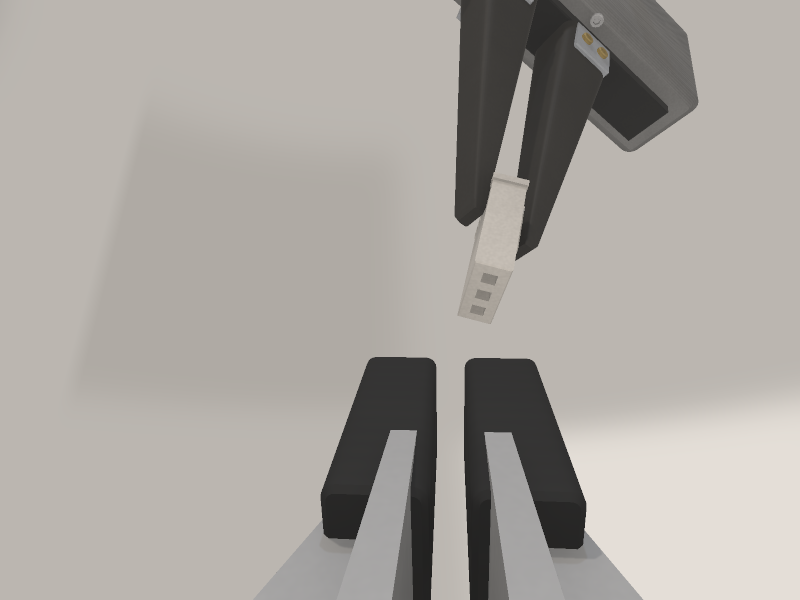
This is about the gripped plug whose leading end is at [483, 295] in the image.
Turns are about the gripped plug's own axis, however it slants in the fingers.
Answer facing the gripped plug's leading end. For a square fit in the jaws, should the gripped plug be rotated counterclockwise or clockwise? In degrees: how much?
clockwise, 28°
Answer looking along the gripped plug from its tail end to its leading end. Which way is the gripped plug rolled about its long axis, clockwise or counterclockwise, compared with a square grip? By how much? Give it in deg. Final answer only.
clockwise, 28°
